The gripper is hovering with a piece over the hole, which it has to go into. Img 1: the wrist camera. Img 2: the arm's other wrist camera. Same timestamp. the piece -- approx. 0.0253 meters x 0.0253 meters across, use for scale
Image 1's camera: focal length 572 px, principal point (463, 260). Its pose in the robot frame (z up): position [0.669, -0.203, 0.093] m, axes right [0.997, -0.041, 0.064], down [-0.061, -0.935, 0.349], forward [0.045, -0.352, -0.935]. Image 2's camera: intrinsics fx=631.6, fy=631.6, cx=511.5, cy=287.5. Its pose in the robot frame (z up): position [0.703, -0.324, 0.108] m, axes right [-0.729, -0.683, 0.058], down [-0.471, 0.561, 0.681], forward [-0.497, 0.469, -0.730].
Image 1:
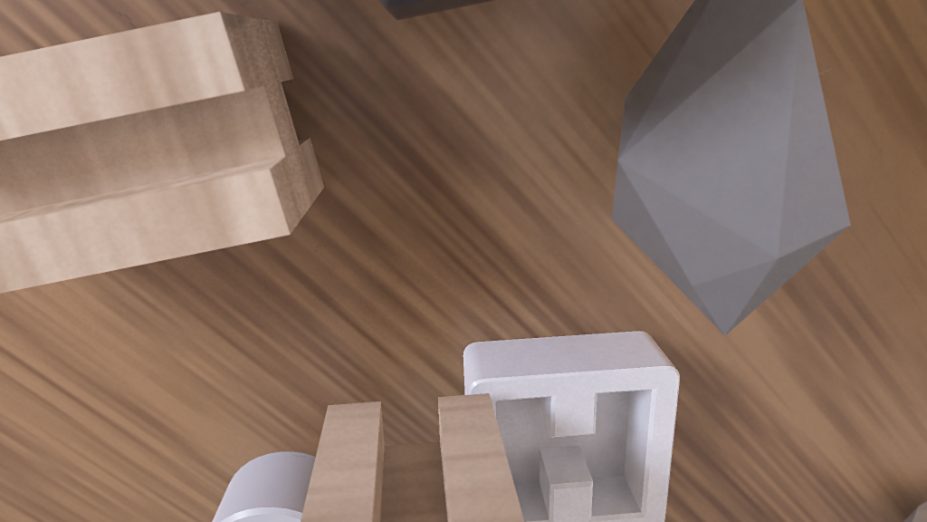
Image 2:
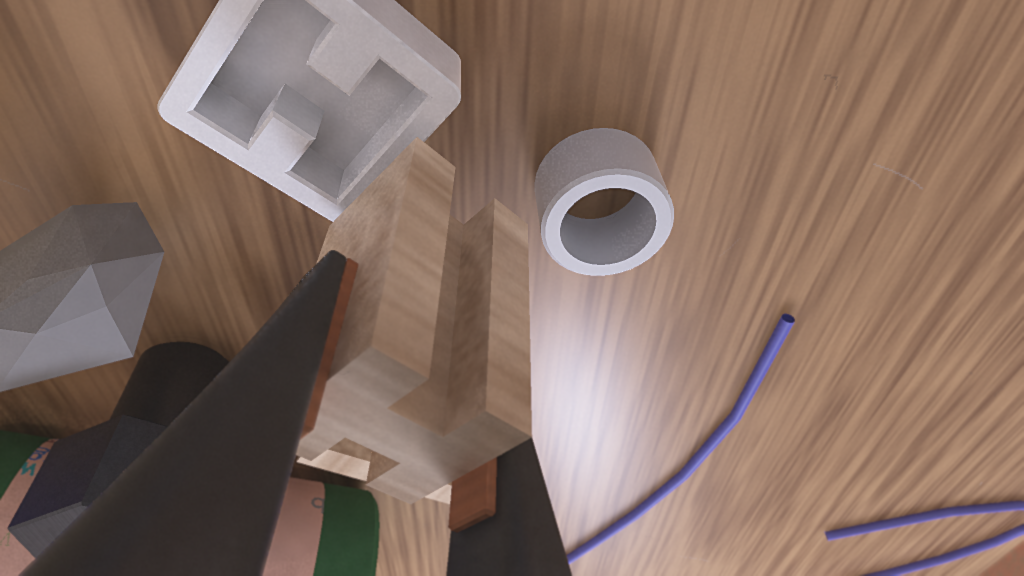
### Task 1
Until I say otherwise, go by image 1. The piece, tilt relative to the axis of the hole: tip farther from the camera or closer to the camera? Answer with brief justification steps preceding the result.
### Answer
Tip at (413, 467)
10 mm back along its center line: (414, 510)
If it were straight, that would be at (412, 513)
The difference has a component of 2.6 px closer to the camera
At about 5.36 px/mm, that's 2.6 / 5.36 = 0.5 mm
Its rear end leans asin(0.5 / 10) = 3° that way, so its tip points farther from the camera
Answer: farther
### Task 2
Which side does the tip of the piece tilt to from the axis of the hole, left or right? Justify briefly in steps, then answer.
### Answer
Tip at (413, 467)
10 mm back along its center line: (414, 510)
If it were straight, that would be at (412, 513)
The difference has a component of 2.9 px right
At about 6.79 px/mm, that's 2.9 / 6.79 = 0.4 mm
Its rear end leans asin(0.4 / 10) = 2° that way, so its tip points left
Answer: left
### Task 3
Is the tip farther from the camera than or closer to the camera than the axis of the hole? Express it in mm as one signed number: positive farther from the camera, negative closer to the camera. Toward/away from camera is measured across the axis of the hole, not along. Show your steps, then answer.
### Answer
Image 1: tip at (413, 467), hole at (573, 461)
Image 2: tip at (428, 224), hole at (310, 104)
Let g be the gap along the axis, d the offset away from image 1's camera, and s the offset to the right in image 1
s ≈ -26.7 mm
In image 1 it looks -6.9 mm out along the axis: 0.67 g + 0.73 d + 0.14 s = -6.9
In image 2 it looks 11.1 mm out along the axis: 0.5 g - 0.86 d - 0.11 s = 11.1
Solving: g = 3.4 mm, d = -7.5 mm
Answer: -7.5
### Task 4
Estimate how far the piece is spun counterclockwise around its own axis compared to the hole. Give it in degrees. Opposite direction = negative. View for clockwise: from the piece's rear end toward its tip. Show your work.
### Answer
Across its tip, its midline runs from (335, 473) to (490, 460)
Matched to the hole, that would run from (335, 475) to (490, 459)
So it's rolled about 1° clockwise
Answer: -1
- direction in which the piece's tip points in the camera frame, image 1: [-0.10, -0.30, 0.95]
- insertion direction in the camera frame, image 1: [-0.06, -0.35, 0.94]
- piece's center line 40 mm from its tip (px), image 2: (398, 409)
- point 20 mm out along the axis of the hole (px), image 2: (284, 173)
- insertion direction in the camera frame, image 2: [-0.06, -0.68, 0.73]
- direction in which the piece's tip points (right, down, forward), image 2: [0.01, -0.69, 0.72]
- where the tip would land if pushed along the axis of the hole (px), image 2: (429, 213)
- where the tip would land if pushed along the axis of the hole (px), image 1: (414, 453)
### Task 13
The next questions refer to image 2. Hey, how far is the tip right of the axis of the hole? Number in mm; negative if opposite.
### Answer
22.7
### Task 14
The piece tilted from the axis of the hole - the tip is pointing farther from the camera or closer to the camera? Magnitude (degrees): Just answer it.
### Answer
closer, 2°
